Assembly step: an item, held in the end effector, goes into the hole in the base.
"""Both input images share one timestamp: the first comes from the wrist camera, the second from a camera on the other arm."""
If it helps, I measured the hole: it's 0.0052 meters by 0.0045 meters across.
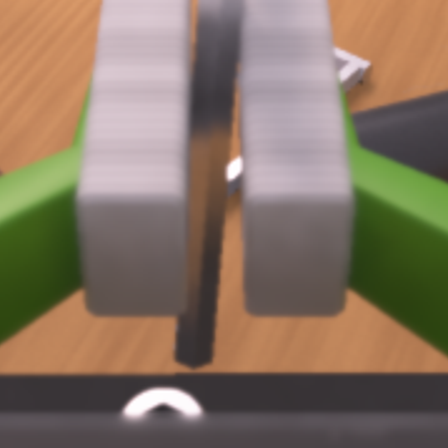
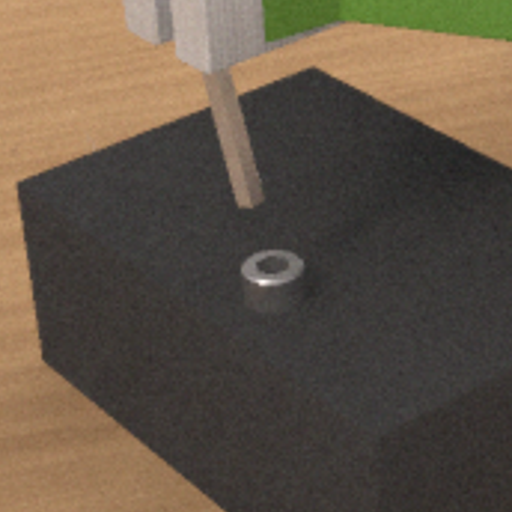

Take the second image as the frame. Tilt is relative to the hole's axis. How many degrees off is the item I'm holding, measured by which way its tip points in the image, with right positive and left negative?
9°

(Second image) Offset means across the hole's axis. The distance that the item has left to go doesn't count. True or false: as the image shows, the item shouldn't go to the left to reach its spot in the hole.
True

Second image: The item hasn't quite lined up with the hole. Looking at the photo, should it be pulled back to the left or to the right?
It should be pulled back to the right.

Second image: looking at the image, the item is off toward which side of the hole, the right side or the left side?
the left side

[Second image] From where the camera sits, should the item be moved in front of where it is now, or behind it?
in front
